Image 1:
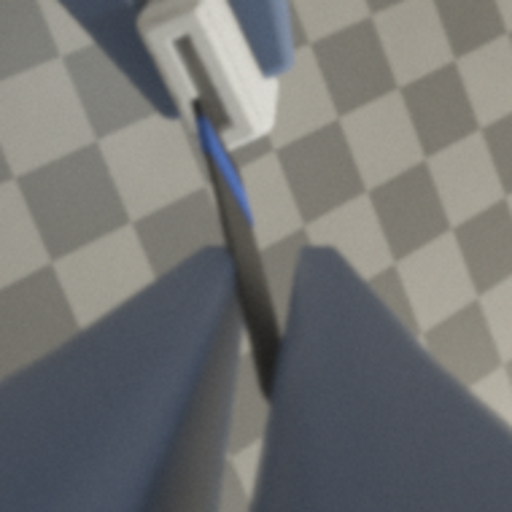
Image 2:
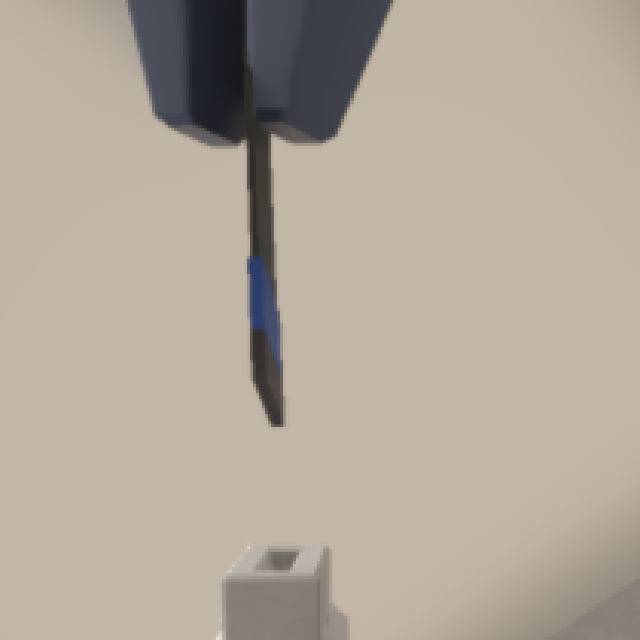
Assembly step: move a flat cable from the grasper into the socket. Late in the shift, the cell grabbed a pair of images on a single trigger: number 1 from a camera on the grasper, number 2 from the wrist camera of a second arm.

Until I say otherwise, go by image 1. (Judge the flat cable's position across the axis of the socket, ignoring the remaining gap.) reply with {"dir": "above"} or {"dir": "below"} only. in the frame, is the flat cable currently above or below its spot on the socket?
{"dir": "below"}
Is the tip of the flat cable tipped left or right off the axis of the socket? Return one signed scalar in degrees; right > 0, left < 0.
-12
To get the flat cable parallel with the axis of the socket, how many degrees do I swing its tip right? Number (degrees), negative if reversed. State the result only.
12
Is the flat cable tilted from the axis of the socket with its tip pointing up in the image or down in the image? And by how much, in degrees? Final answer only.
up, 18°
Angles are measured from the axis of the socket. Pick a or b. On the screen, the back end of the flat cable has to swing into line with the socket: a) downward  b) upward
b
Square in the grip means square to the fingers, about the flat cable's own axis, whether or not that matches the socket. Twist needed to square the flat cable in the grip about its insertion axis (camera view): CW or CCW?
CW
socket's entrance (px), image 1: (201, 84)
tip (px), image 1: (215, 136)
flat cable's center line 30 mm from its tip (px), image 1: (261, 320)
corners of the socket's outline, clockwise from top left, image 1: (169, 41), (187, 33), (233, 126), (215, 134)
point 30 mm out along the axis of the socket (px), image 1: (174, 157)
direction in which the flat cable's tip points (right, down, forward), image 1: [-0.23, -0.53, 0.81]
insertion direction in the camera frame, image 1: [-0.04, -0.25, 0.97]
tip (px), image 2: (269, 403)
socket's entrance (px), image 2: (279, 558)
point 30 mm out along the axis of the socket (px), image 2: (273, 163)
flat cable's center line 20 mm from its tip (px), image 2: (260, 177)
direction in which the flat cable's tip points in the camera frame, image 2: [0.06, 0.96, -0.26]
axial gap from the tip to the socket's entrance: 11.9 mm
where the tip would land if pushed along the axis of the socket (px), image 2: (271, 552)
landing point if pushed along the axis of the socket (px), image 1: (222, 109)
